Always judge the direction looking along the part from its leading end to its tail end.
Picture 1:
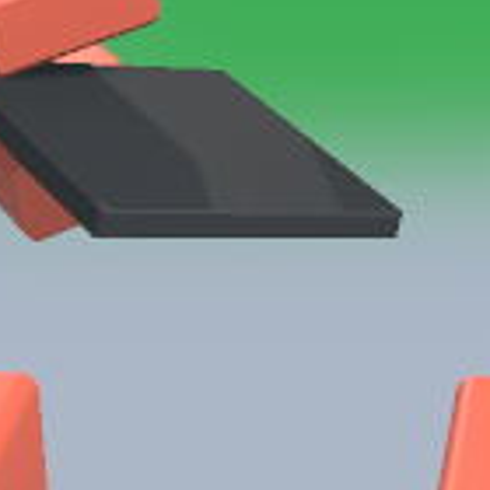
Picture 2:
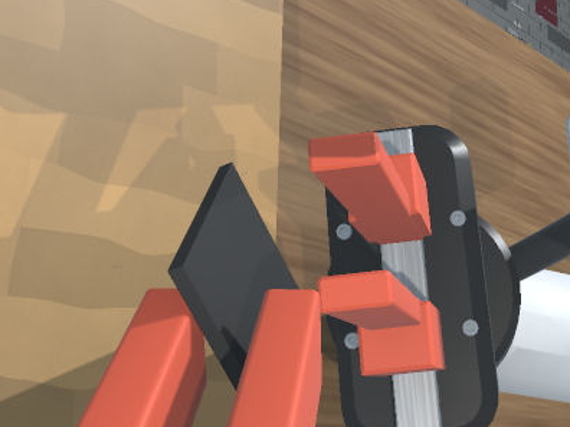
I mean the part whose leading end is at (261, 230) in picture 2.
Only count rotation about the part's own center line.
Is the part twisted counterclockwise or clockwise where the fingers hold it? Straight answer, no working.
clockwise
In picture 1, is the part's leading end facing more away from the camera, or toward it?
toward
